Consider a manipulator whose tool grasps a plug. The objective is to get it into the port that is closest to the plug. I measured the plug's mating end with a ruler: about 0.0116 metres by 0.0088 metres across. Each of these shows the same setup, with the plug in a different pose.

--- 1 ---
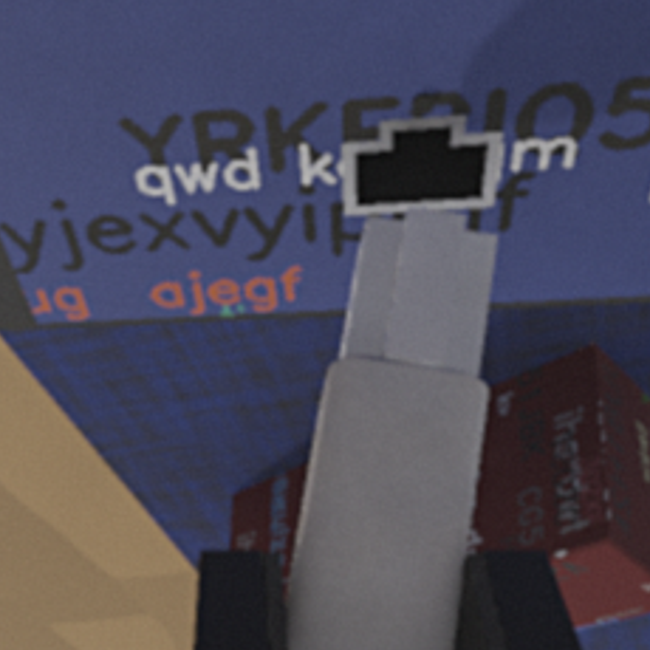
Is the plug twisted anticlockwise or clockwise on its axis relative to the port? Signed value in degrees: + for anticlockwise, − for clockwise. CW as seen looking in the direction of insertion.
-9
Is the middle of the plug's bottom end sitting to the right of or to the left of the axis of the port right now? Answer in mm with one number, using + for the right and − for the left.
0.4
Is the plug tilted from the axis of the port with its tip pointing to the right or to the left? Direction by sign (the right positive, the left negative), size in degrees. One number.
8
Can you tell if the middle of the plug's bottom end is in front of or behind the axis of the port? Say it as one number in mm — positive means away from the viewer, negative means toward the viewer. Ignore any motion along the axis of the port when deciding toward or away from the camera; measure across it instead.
1.6

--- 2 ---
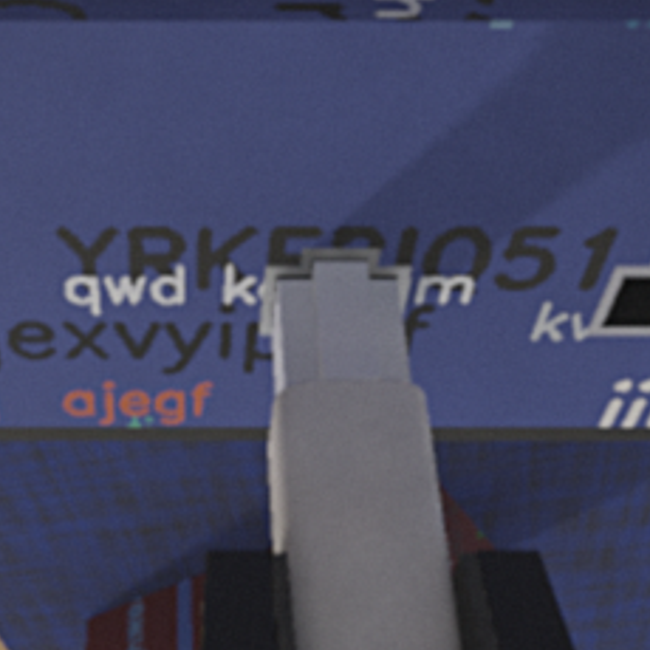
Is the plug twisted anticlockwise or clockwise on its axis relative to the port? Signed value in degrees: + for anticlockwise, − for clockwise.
0
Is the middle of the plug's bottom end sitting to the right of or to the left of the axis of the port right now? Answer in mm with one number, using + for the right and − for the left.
0.0
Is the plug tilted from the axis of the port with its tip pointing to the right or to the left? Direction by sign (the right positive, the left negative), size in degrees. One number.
0
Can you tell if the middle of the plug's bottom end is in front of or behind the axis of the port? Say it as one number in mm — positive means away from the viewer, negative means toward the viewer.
0.0

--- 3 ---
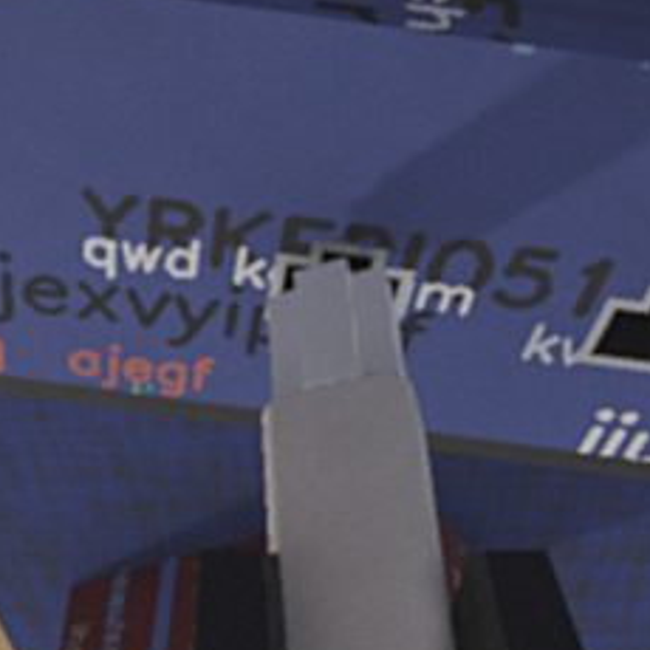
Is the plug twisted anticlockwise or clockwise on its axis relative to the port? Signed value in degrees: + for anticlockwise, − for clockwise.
25
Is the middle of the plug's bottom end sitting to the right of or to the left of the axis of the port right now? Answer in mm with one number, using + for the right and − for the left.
-0.5
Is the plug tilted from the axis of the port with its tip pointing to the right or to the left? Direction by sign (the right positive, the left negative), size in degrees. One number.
-6
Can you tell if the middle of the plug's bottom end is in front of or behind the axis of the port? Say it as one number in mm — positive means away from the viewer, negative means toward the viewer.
-3.0

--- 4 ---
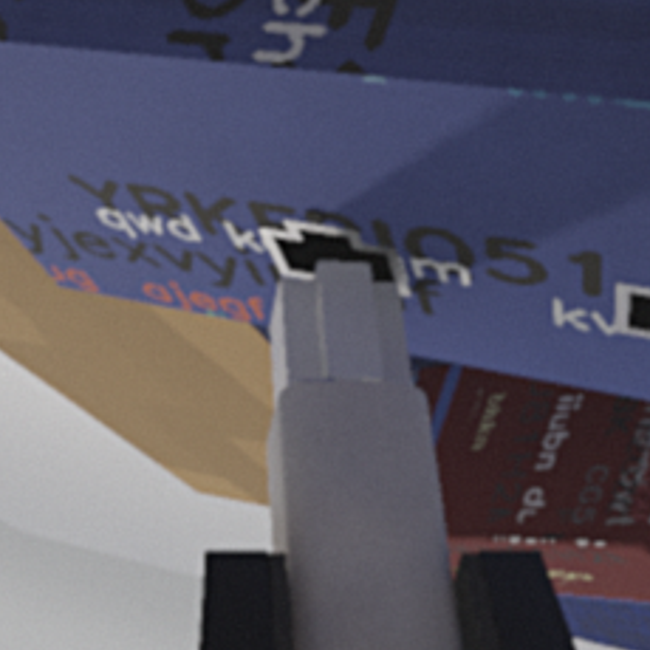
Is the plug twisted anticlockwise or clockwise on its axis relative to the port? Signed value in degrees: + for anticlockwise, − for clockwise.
-21
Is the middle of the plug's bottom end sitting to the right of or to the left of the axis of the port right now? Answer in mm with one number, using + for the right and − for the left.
1.1
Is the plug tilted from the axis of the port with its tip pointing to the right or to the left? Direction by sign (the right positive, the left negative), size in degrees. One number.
-18
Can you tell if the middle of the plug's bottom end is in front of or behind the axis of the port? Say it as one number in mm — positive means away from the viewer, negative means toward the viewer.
2.2

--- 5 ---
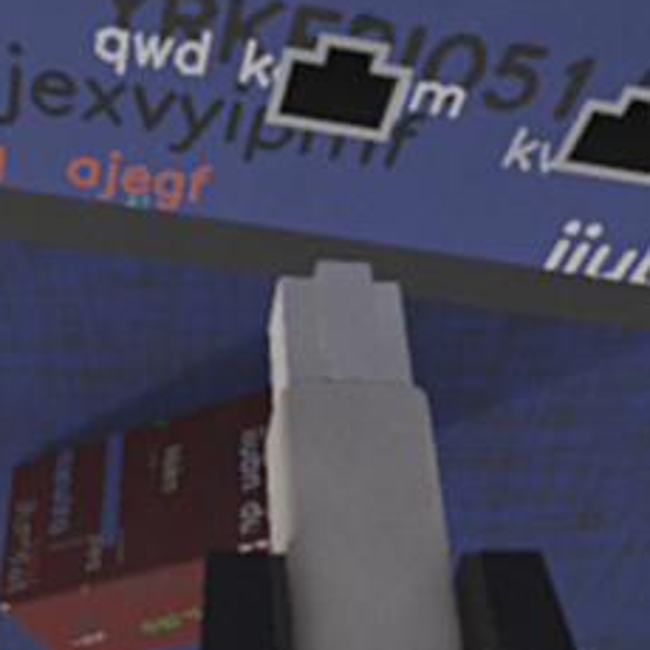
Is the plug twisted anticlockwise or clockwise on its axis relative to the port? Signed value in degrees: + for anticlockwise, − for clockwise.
5
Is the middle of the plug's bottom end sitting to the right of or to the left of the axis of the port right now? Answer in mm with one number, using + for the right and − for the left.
-1.6
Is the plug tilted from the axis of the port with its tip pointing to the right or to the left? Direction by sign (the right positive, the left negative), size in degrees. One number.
-2
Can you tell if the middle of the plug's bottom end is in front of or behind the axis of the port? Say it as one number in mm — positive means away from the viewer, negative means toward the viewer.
2.6

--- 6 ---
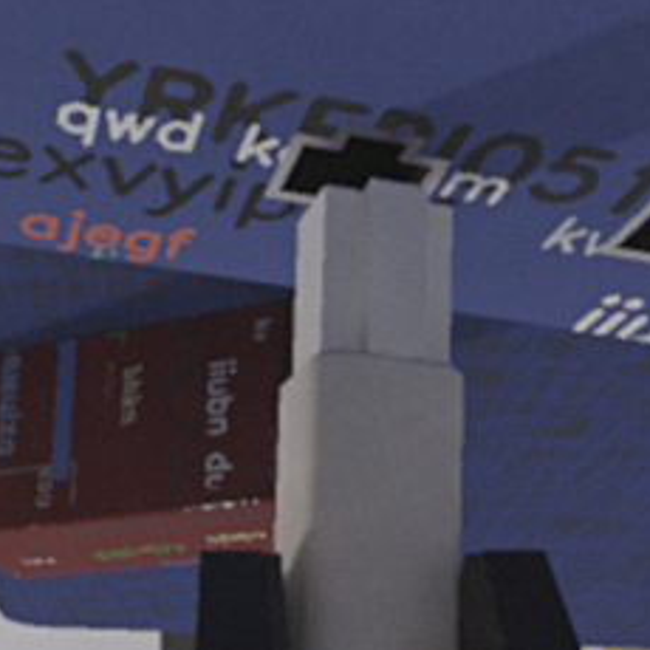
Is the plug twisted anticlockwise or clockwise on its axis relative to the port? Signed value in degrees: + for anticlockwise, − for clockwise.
-1
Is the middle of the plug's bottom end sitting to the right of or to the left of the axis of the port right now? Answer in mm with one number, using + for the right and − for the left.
1.7
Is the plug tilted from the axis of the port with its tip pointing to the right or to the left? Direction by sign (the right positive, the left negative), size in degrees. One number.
1
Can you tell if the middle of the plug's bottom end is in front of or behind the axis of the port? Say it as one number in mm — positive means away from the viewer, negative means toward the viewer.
0.3

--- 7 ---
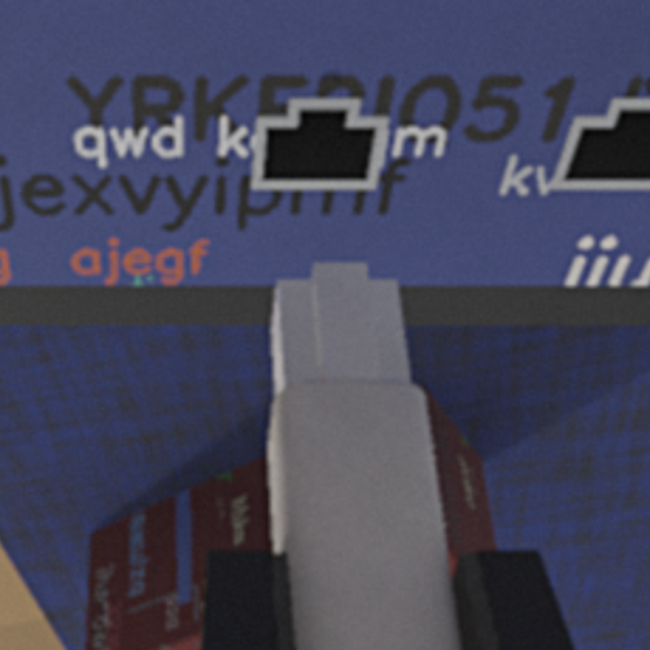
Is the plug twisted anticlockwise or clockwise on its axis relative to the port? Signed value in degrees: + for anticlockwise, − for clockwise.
0
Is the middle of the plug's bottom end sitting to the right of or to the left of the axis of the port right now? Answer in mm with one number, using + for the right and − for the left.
0.0
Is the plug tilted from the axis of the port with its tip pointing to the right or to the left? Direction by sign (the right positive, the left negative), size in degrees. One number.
0
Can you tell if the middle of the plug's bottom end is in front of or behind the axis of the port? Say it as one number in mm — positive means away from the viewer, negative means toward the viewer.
0.0
